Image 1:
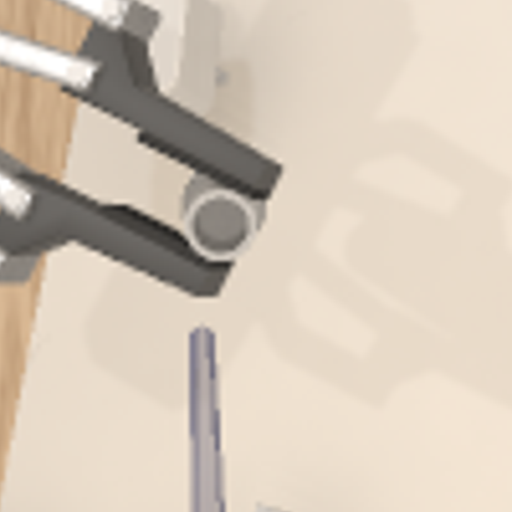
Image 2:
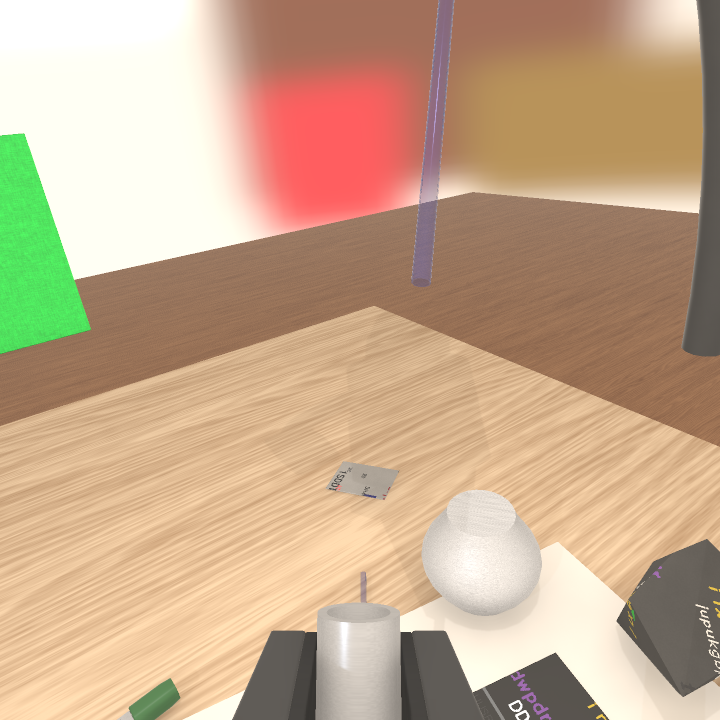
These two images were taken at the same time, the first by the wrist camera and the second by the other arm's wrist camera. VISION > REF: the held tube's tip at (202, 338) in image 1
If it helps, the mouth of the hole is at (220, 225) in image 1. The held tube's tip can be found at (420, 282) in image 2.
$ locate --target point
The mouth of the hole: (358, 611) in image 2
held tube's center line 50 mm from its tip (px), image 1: (205, 444)
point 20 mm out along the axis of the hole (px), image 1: (219, 234)
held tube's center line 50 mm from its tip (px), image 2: (437, 96)
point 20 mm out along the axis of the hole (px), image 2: (358, 494)
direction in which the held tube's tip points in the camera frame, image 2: [-0.12, 0.94, -0.32]
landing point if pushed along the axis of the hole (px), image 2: (429, 606)
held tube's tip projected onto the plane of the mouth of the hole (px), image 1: (210, 292)

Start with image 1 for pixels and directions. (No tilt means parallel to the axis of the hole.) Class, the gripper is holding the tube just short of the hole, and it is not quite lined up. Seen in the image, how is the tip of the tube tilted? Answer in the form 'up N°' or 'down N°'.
up 9°

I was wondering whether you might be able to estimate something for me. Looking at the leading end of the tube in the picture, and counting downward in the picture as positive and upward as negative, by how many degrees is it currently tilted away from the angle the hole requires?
-9°

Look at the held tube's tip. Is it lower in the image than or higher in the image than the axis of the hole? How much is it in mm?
lower, 14 mm

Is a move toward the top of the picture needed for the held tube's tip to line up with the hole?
yes

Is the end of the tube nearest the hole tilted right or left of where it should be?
left

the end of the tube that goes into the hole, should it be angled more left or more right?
right

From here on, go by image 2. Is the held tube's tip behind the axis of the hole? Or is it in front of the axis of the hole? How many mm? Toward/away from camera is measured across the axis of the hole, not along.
behind, 5 mm

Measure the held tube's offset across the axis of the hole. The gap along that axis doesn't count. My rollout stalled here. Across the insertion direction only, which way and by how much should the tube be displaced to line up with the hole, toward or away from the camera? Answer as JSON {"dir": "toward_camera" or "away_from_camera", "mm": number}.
{"dir": "toward_camera", "mm": 5}
